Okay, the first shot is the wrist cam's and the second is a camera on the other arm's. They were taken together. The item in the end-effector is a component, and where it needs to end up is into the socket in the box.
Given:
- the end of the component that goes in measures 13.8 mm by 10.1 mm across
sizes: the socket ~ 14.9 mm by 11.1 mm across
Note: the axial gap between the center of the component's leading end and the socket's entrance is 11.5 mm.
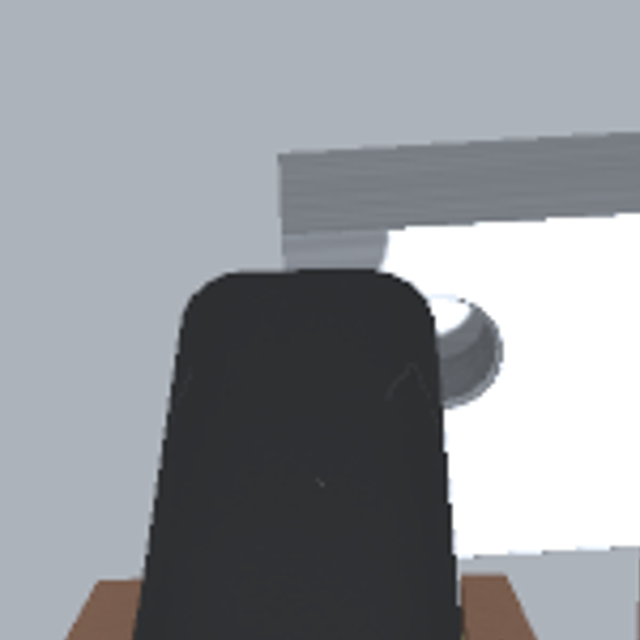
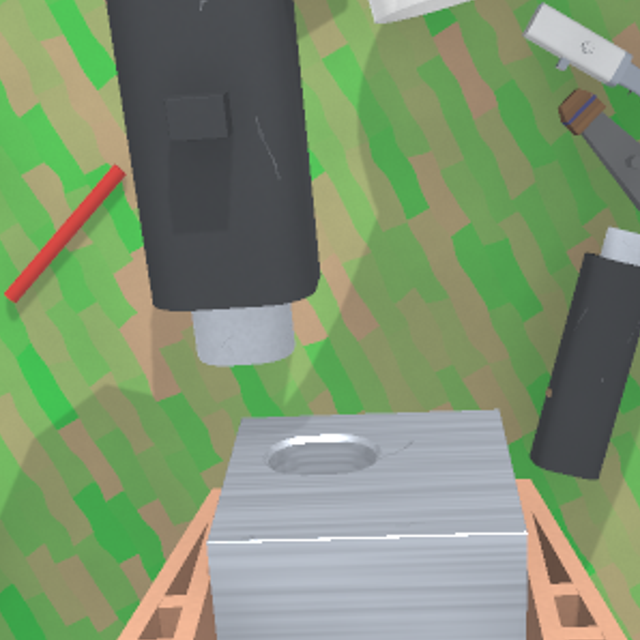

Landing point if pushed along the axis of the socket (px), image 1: (307, 272)
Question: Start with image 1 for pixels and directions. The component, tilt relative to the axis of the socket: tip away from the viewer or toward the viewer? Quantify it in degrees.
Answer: Away, 1.4 degrees
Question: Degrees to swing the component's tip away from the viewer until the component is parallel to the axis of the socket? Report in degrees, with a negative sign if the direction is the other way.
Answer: -1.4
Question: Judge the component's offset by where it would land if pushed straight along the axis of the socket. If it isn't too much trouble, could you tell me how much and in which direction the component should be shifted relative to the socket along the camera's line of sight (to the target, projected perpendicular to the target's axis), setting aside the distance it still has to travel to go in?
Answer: 10.1 mm away from the camera
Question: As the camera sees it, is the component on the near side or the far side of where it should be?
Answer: the near side
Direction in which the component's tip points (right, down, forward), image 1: [0.00, -0.45, 0.89]
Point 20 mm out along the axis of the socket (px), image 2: (313, 315)
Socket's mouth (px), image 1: (420, 355)
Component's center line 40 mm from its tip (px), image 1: (303, 552)
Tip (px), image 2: (247, 353)
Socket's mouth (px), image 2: (322, 454)
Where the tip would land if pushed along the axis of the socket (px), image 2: (253, 428)
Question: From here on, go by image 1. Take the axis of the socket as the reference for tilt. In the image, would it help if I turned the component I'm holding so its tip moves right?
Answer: No
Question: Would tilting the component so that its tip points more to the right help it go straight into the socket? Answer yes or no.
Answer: no
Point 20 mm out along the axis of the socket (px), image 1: (435, 456)
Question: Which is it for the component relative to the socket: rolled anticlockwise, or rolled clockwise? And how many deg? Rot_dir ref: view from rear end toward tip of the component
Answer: Clockwise, 1.7 degrees
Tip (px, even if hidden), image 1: (310, 325)
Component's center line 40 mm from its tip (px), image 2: (209, 59)
